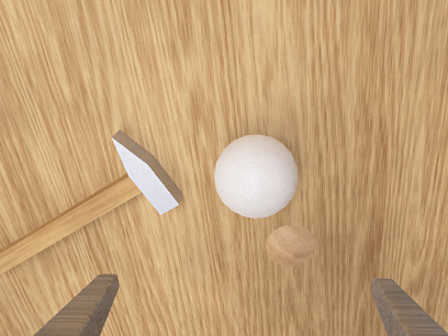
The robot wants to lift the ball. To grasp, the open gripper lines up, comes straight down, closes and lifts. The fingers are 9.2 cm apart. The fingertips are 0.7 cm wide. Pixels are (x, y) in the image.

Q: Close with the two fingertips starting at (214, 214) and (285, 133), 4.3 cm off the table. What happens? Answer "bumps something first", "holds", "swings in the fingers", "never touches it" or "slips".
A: holds
